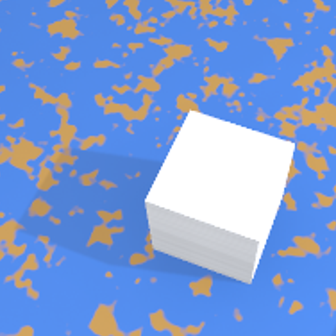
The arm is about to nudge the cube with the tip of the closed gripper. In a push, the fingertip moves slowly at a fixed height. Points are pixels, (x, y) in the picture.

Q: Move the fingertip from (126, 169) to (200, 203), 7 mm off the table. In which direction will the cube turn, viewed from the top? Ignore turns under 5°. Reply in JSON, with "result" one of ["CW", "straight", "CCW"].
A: {"result": "straight"}
